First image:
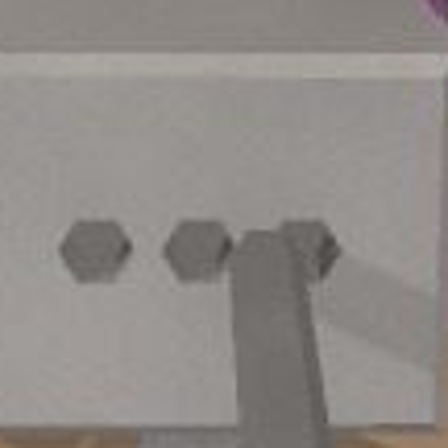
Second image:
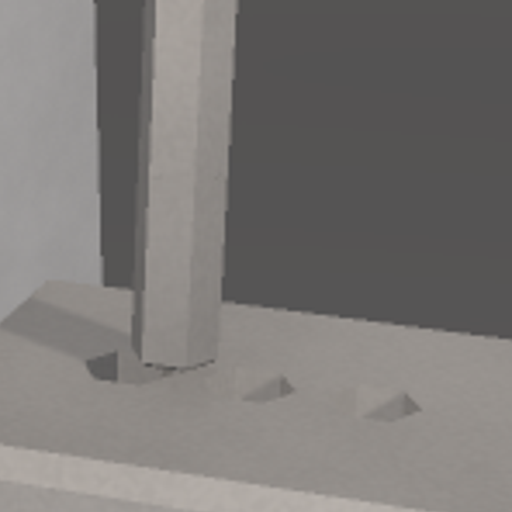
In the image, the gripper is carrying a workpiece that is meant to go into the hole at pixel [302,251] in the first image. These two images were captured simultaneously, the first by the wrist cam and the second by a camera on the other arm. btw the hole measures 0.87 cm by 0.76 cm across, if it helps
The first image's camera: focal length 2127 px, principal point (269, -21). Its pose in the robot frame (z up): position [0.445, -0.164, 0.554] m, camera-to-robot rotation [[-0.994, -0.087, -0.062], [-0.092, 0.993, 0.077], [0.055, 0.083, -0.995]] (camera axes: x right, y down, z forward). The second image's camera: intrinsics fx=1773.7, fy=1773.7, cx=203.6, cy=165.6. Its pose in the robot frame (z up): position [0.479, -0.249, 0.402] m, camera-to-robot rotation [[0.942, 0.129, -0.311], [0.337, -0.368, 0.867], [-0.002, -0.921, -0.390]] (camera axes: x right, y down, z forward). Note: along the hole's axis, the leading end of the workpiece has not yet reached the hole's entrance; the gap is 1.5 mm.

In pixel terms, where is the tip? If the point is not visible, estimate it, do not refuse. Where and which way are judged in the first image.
(265, 258)
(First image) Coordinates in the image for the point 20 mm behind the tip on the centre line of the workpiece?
(273, 327)
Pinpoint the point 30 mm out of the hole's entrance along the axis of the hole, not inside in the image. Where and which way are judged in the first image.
(320, 358)
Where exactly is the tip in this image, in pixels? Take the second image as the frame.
(174, 357)
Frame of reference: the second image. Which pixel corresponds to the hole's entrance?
(128, 367)
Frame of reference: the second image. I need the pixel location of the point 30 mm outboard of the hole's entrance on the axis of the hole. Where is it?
(140, 49)
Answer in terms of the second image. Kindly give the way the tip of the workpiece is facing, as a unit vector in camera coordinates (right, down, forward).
[-0.05, 0.96, 0.26]
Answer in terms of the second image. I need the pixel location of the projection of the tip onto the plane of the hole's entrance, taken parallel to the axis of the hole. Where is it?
(173, 372)
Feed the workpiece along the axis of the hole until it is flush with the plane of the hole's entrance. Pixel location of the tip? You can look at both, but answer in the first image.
(265, 253)
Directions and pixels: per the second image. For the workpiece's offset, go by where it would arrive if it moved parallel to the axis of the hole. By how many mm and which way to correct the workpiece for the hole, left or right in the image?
4.1 mm left
